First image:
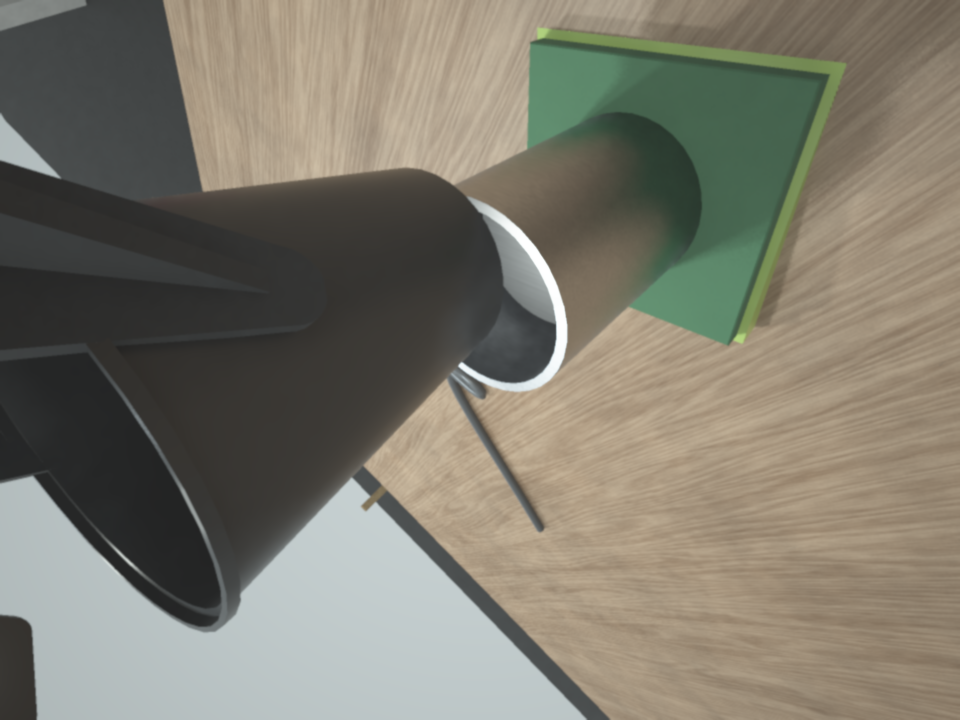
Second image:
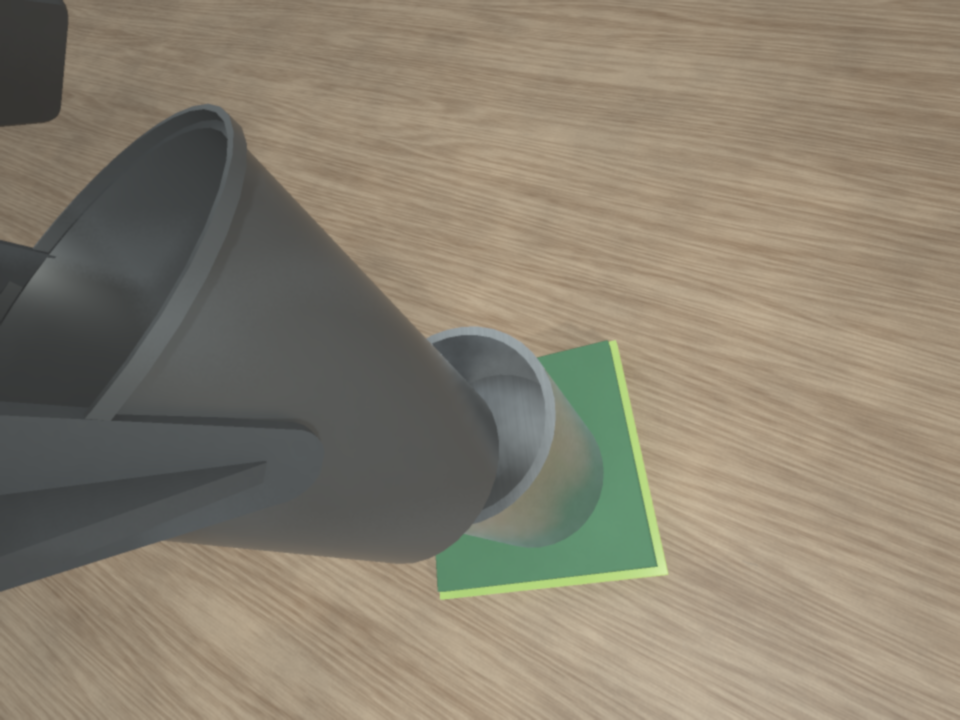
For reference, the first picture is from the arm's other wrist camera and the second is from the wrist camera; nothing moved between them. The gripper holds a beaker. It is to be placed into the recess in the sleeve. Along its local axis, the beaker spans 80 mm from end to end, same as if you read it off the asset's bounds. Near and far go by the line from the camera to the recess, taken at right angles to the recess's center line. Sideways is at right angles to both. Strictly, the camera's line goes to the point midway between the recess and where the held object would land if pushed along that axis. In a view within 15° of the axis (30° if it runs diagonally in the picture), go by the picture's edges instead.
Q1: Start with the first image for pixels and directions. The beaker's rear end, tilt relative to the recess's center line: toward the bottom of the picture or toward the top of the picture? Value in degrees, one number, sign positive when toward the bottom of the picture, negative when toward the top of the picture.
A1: -1
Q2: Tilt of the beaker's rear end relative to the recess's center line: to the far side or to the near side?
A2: near side
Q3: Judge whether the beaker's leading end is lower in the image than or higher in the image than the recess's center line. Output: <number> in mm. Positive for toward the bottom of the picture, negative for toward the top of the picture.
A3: -14.0
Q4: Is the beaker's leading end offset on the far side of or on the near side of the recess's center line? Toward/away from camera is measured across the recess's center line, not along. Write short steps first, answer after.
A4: The first image: tip at (420, 267), recess at (475, 300)
The second image: tip at (416, 464), recess at (454, 420)
Let g be the gap along the axis, d the offset away from the first image's camera, and s the offset downward in the first image
s ≈ -14.0 mm
In the first image it looks 6.5 mm out along the axis: 0.79 g + 0.61 d + 0.04 s = 6.5
In the second image it looks 1.7 mm out along the axis: 0.48 g - 0.87 d - 0.09 s = 1.7
Solving: g = 6.5 mm, d = 3.1 mm
Answer: far side
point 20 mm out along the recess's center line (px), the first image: (418, 339)
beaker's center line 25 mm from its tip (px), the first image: (348, 304)
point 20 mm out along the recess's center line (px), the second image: (419, 397)
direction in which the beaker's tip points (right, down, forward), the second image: [0.51, 0.43, 0.74]
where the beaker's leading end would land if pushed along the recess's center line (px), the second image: (427, 469)
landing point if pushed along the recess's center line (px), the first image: (439, 257)
